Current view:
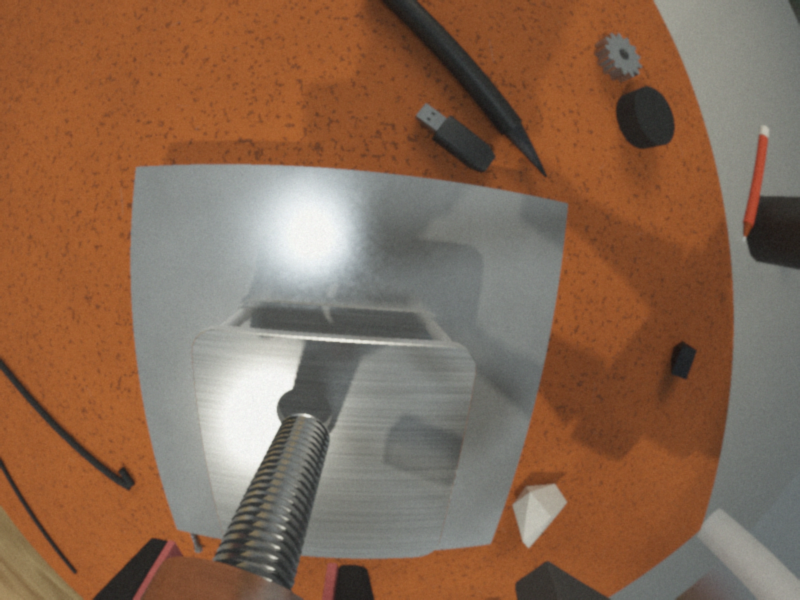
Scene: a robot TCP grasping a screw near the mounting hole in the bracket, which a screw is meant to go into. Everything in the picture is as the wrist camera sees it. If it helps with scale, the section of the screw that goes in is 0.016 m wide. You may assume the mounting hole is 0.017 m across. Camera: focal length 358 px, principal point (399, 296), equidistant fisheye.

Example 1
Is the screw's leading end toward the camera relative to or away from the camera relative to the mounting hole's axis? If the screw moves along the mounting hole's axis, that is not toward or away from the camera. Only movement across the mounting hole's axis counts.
Away

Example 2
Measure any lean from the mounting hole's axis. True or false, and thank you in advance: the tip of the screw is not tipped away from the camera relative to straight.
True

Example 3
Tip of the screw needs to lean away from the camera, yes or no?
Yes

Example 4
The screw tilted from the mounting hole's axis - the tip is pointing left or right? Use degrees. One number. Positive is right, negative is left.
6

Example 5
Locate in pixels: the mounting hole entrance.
(303, 412)

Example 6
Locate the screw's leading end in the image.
(304, 434)

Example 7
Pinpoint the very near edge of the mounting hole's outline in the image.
(309, 388)

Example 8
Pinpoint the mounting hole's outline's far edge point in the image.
(298, 435)

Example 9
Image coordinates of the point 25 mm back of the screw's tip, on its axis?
(283, 490)

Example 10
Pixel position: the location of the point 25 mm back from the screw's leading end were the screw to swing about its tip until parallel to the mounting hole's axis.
(294, 490)

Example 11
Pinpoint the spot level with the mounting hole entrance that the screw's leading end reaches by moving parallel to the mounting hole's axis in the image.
(306, 426)
